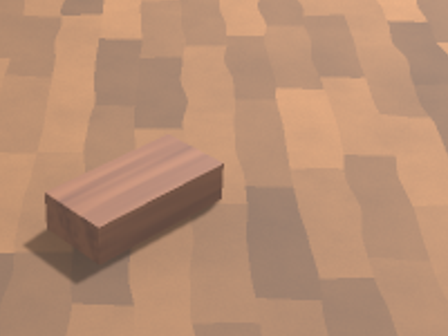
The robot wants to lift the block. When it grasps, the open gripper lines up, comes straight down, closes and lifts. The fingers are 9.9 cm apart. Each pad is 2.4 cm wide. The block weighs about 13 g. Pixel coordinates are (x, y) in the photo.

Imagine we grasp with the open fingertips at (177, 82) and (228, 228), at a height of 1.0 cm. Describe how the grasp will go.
It slips out as the fingers close.
